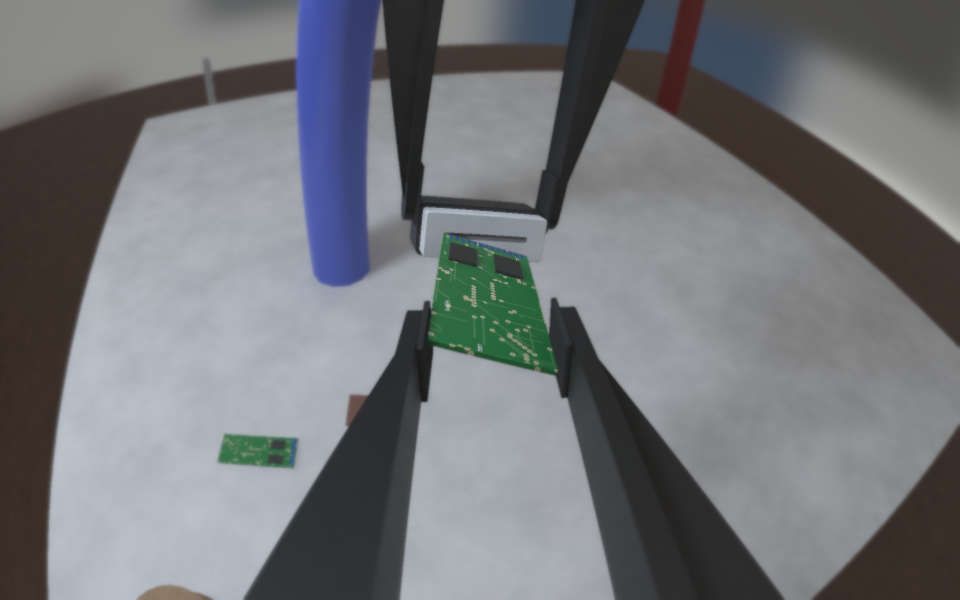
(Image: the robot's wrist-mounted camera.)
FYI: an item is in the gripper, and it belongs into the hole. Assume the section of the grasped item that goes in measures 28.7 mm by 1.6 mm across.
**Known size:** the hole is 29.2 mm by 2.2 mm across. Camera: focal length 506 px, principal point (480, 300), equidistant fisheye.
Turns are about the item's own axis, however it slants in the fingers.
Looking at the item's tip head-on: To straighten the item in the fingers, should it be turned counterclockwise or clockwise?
Clockwise
